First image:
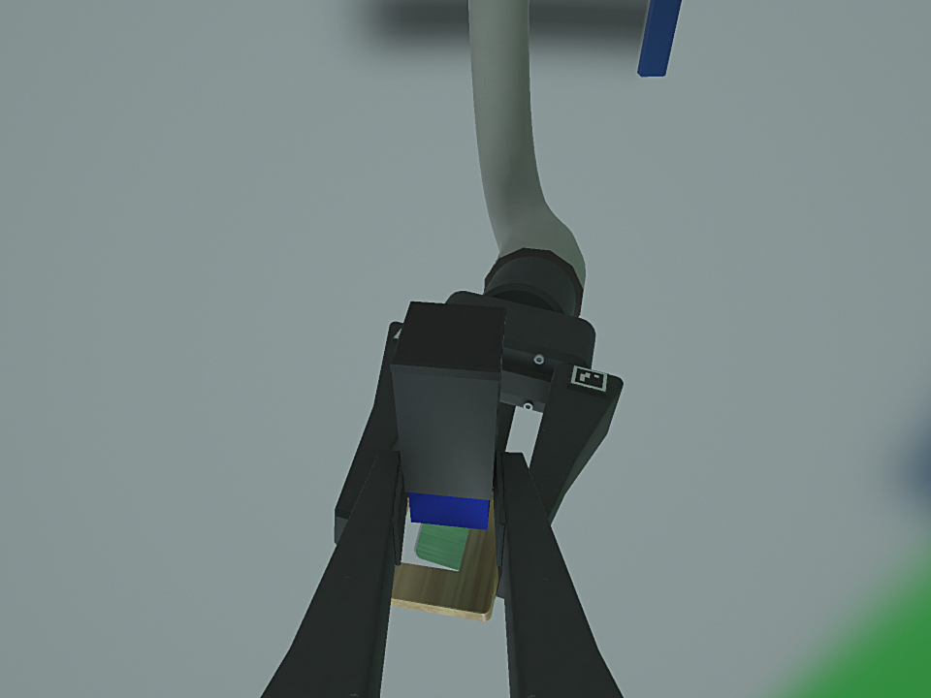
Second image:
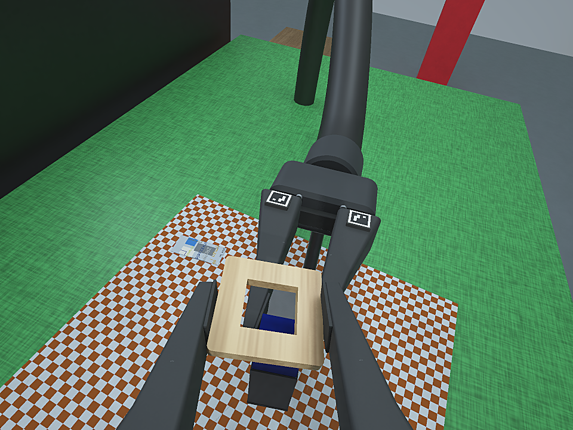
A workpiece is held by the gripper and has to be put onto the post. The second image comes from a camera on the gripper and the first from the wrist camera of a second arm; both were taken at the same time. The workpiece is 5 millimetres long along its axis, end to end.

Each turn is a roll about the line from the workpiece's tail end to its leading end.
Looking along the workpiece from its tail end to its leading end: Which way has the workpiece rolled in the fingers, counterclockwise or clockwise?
clockwise
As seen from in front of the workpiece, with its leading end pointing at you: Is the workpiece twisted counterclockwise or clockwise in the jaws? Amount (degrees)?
4° counterclockwise
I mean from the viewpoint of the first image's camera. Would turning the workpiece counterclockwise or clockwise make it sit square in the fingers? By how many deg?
4° clockwise
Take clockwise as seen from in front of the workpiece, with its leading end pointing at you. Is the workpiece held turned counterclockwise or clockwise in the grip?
counterclockwise
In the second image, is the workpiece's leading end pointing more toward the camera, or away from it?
away
